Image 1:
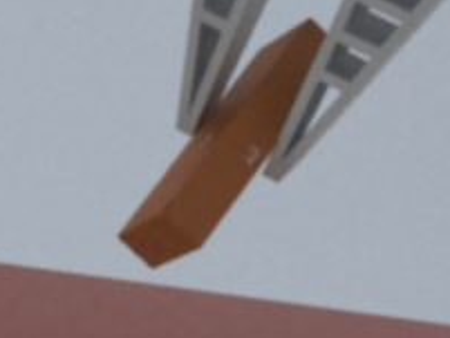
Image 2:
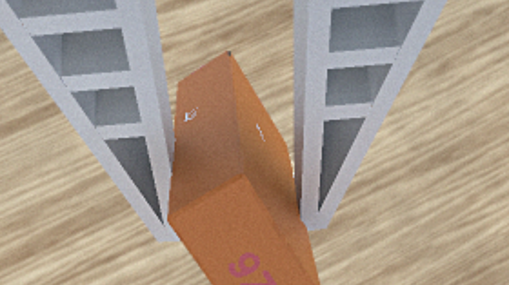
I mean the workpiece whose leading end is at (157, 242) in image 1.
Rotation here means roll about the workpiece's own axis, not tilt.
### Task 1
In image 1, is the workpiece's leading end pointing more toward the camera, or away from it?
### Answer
Toward
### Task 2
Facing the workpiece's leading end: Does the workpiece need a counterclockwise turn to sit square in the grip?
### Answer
Yes
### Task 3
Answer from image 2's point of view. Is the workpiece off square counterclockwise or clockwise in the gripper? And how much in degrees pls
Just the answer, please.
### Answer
Counterclockwise, 27 deg
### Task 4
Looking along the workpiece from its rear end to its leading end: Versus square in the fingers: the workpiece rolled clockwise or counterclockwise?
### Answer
Counterclockwise
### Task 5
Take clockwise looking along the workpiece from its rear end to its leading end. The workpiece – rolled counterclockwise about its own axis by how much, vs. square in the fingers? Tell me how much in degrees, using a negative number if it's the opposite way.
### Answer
27
